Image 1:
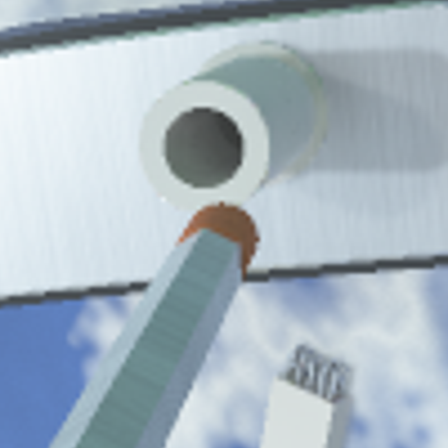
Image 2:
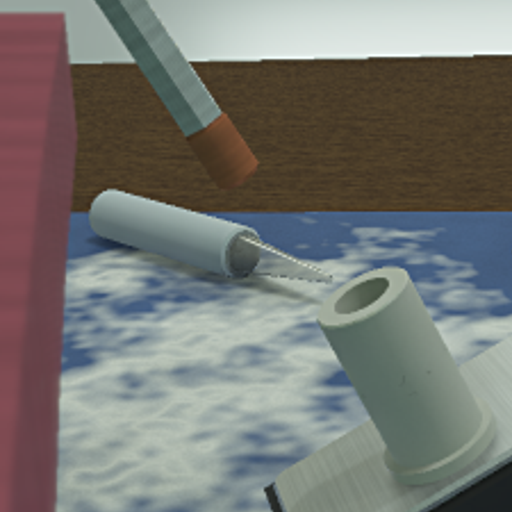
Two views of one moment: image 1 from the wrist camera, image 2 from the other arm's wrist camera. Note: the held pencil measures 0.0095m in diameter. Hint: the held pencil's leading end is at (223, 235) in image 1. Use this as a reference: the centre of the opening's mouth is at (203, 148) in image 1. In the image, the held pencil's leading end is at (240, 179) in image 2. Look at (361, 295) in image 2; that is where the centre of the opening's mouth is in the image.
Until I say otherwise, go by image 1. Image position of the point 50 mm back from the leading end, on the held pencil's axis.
(153, 362)
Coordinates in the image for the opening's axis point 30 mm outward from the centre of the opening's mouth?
(148, 184)
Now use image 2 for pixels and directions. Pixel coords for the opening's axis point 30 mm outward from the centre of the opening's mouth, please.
(292, 169)
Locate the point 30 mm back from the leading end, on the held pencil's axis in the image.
(157, 54)
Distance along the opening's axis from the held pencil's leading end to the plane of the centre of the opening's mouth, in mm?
31 mm
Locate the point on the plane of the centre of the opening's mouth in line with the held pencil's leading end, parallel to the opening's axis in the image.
(312, 307)
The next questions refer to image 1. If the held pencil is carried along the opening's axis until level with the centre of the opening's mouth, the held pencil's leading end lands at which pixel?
(273, 192)
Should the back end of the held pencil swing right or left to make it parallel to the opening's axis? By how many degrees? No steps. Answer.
Left, 5°
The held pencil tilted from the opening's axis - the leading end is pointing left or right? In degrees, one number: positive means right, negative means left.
-5
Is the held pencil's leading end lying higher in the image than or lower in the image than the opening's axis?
Lower
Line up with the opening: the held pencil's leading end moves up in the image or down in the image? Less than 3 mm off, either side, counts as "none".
Up
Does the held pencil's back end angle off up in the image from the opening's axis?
No
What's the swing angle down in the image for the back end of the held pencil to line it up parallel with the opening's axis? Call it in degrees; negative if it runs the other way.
-4
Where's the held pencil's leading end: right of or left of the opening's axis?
Right
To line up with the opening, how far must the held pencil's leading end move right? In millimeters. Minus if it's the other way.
-10
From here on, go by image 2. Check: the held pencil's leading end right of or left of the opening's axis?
Left
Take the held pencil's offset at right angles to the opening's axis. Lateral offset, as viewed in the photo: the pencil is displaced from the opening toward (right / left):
Left
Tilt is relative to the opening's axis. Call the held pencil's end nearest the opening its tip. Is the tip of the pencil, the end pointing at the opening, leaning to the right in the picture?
Yes
